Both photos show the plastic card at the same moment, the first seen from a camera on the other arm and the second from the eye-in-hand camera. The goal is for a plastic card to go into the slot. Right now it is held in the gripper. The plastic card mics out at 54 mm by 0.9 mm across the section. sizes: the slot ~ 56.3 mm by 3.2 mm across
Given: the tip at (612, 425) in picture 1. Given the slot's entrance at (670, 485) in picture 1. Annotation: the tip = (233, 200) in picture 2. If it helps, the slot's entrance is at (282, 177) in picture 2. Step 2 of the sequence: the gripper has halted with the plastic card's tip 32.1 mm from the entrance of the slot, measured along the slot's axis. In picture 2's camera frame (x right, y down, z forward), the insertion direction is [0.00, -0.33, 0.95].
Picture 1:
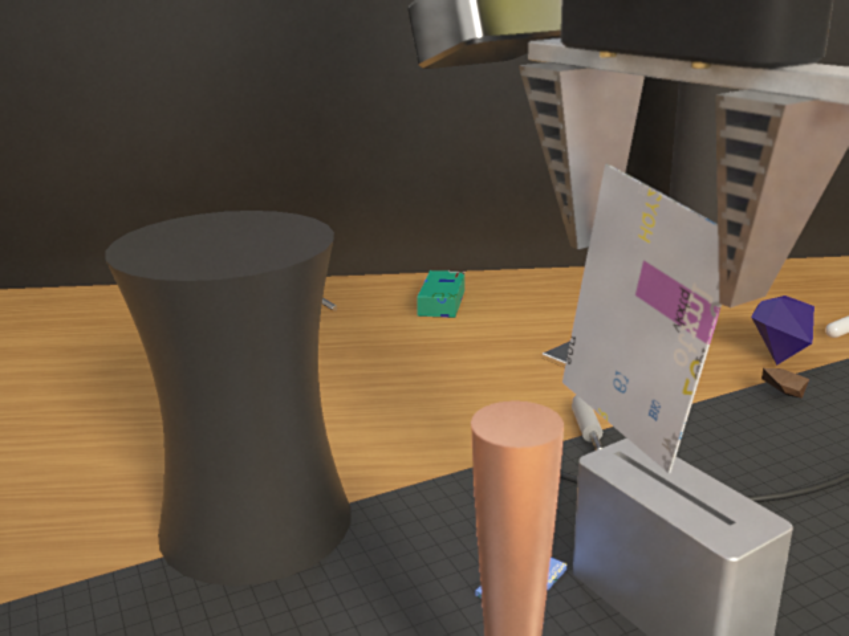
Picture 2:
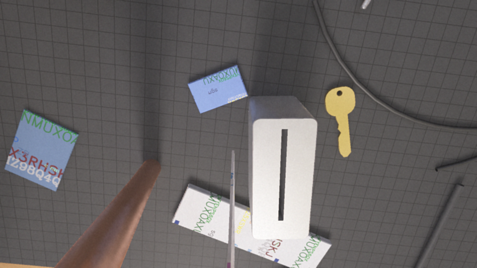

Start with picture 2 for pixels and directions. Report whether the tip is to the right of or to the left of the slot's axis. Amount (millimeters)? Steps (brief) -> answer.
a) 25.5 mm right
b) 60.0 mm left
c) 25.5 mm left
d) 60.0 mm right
Tip at (233, 200), slot at (282, 177)
Gap along the axis ≈ 32.1 mm
Pushed straight in, it lands at (234, 169)
Its miss has a component of 46.7 px to the left
Scale that way ≈ 1.83 px/mm
Offset = 46.7 / 1.83 = 25.5 mm
=> c
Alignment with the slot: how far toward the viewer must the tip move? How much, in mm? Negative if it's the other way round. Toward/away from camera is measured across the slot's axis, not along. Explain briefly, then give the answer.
Picture 2: tip at (233, 200), slot at (282, 177)
Picture 1: tip at (612, 425), slot at (670, 485)
Let g be the gap along the axis, d the offset away from picture 2's camera, and s the offset to the right in picture 2
s ≈ -25.6 mm
In picture 2 it looks 3.8 mm out along the axis: 0.48 g + 0.87 d + 0.14 s = 3.8
In picture 1 it looks 17.5 mm out along the axis: 0.84 g - 0.28 d + 0.47 s = 17.5
Solving: g = 32.1 mm, d = -9.2 mm
=> -9.2
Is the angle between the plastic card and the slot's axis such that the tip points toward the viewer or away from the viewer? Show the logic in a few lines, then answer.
If it were straight, the plastic card would be seen about 32° from end-on
It's seen about 43° from end-on
Its rear end leans 43 - 32 = 11° away from the viewer, so its tip points toward the viewer
=> Toward
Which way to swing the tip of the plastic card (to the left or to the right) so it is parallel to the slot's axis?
Left
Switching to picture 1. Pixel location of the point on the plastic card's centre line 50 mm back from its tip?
(642, 302)
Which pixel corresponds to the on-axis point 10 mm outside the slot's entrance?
(673, 462)
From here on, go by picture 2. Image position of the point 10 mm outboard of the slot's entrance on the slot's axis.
(285, 186)
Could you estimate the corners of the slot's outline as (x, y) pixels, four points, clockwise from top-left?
(281, 129), (287, 128), (283, 220), (277, 220)
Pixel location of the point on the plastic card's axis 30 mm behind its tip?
(231, 259)
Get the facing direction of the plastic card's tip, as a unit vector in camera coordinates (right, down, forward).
[0.01, -0.50, 0.86]
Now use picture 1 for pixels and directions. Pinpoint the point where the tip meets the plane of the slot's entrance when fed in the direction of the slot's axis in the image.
(607, 502)
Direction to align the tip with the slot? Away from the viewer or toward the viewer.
Away
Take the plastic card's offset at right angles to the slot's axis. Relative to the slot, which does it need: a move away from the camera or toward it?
away
